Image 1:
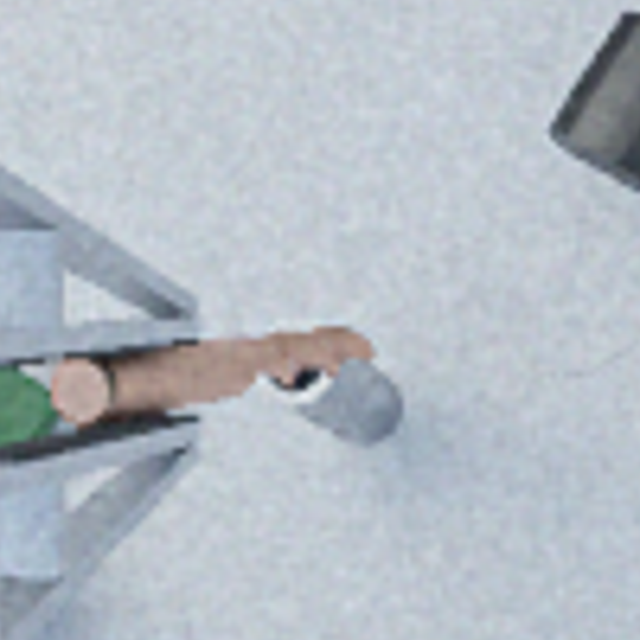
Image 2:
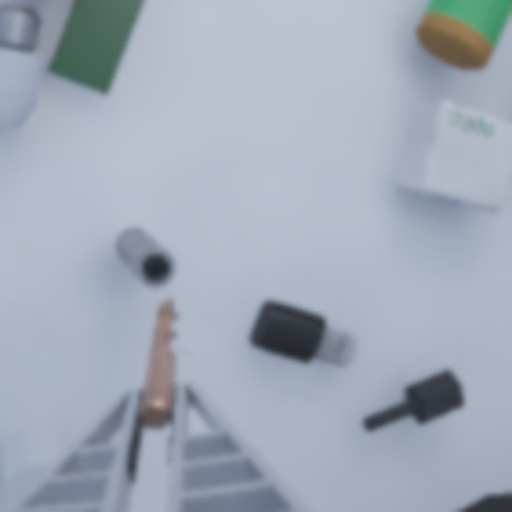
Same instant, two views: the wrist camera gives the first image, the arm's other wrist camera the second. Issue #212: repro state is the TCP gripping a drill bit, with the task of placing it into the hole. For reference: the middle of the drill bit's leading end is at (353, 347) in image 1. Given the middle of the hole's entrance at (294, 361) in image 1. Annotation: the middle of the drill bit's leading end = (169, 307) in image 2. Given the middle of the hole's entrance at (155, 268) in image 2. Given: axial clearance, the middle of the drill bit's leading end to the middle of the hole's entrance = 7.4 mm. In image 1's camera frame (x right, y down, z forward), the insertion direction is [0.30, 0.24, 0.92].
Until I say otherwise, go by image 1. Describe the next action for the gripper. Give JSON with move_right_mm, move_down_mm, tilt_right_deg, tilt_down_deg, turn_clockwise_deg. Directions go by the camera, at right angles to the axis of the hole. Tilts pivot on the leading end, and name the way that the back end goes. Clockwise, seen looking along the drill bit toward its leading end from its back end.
{"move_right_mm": -10.3, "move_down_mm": -0.3, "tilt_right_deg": 3, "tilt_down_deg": -14, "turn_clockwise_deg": 0}
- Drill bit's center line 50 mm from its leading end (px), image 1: (203, 371)
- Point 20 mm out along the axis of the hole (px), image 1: (246, 329)
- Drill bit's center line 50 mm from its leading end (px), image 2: (161, 369)
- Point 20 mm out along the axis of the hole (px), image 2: (171, 283)
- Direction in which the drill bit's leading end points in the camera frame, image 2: [0.00, 0.00, 1.00]
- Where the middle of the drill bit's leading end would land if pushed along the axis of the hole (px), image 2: (163, 301)
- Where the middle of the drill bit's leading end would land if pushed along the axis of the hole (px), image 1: (368, 358)

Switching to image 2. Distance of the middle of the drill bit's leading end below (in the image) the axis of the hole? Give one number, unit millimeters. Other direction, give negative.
+10

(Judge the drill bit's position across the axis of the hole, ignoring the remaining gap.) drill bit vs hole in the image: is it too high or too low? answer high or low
low
